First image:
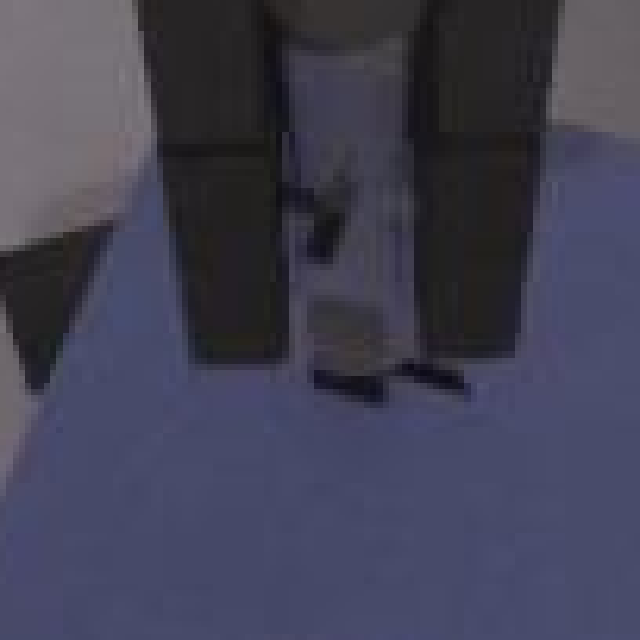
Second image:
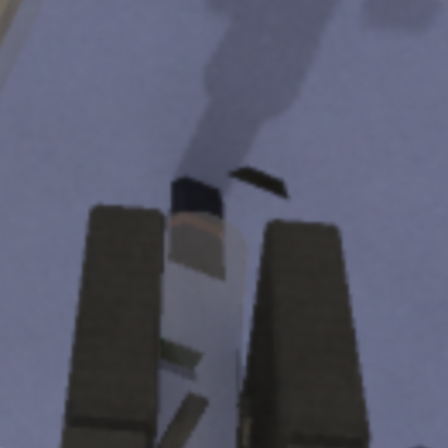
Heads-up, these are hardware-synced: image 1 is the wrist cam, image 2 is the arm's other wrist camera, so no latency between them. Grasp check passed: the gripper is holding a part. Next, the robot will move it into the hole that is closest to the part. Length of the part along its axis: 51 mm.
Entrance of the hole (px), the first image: (430, 374)
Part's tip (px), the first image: (350, 391)
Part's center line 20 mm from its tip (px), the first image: (348, 261)
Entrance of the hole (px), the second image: (261, 180)
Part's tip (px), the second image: (199, 186)
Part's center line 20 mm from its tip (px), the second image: (199, 313)
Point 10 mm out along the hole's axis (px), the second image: (265, 239)
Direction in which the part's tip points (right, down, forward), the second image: [0.00, -0.37, 0.93]
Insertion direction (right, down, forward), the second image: [0.00, -0.37, 0.93]
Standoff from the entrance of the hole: 0 mm
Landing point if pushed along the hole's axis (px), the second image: (199, 185)
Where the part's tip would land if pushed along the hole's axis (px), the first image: (350, 392)
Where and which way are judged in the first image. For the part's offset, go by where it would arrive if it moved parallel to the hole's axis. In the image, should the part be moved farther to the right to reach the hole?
Yes
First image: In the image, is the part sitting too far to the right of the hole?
No
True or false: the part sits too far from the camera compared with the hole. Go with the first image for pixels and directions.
False
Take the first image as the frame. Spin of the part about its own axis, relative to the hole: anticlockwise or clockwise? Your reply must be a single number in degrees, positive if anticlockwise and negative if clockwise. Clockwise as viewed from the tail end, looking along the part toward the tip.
0
